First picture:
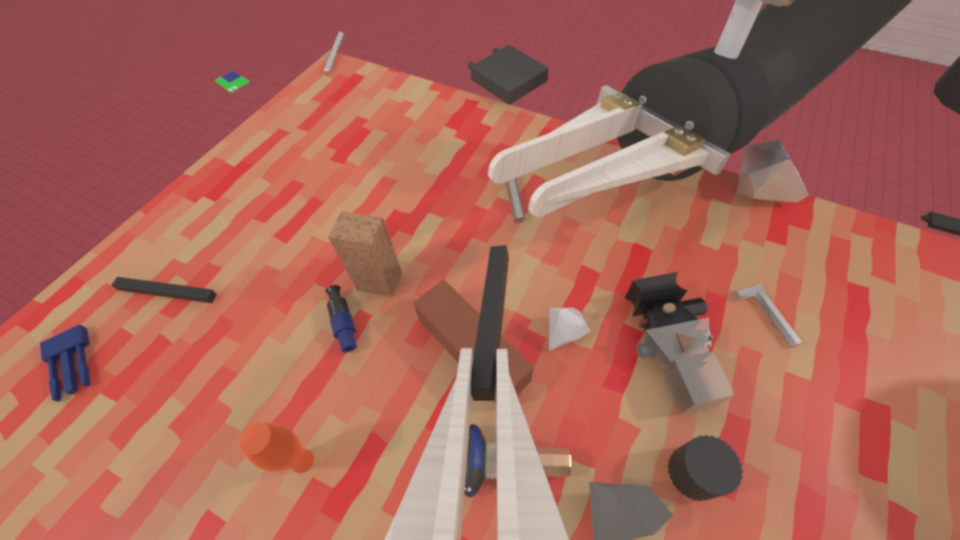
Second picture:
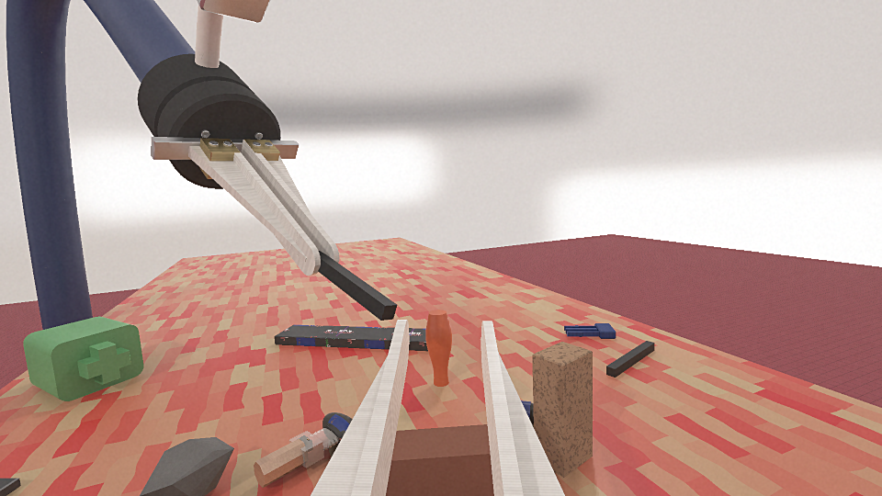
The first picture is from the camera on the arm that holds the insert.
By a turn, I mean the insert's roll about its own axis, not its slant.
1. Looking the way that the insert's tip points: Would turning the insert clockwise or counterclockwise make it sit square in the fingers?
Clockwise
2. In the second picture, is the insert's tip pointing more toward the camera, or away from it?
Toward
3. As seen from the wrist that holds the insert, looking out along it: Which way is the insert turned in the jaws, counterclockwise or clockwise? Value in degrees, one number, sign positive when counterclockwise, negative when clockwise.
11
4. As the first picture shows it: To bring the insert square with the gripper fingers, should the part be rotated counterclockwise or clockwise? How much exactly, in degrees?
11 degrees clockwise
